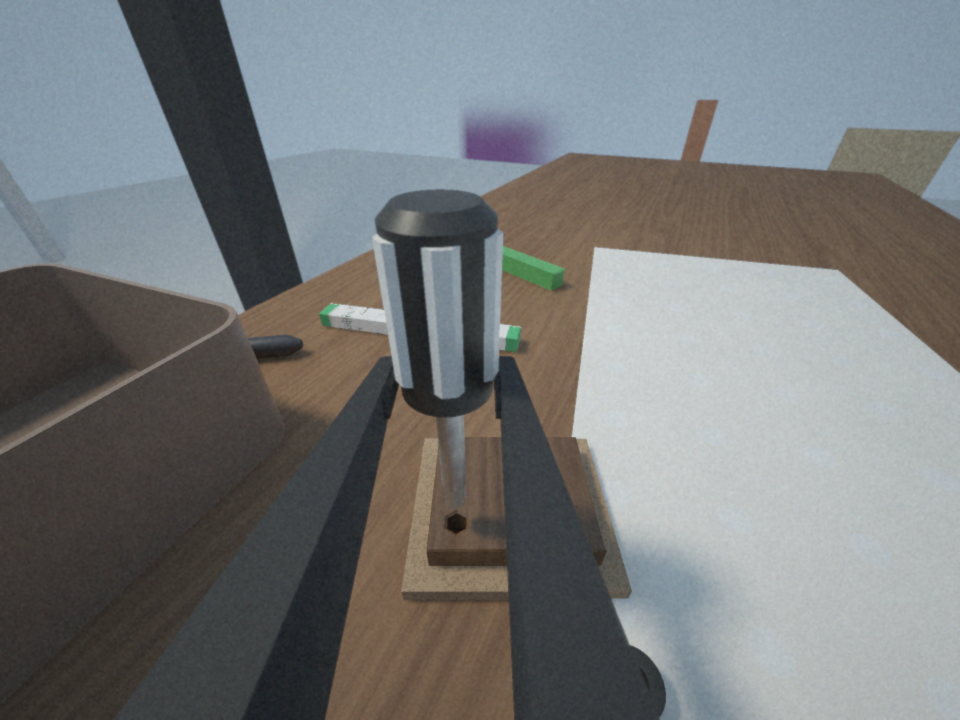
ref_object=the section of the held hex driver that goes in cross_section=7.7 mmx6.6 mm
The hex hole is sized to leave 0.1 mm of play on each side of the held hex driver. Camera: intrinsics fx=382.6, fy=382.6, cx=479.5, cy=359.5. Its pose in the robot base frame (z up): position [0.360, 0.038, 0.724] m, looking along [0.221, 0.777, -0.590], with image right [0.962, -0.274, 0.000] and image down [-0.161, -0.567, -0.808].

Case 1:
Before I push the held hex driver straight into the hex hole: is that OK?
Yes. It's lined up and straight, so push it straight in.

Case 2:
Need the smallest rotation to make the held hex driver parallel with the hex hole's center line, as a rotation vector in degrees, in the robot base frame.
[0, 0, 0]

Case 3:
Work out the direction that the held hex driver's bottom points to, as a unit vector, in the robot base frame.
[0.00, 0.00, -1.00]
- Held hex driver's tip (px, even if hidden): (455, 499)
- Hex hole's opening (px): (456, 521)
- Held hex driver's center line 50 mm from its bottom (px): (447, 384)
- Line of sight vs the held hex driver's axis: 34 degrees
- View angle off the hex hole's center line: 31 degrees
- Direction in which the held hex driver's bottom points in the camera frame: [0.00, 0.81, 0.59]
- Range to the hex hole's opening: 14.7 cm
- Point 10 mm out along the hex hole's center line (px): (455, 505)
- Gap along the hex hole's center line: 13.1 mm
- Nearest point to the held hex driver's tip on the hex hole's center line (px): (455, 499)
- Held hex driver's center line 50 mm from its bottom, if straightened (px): (447, 384)
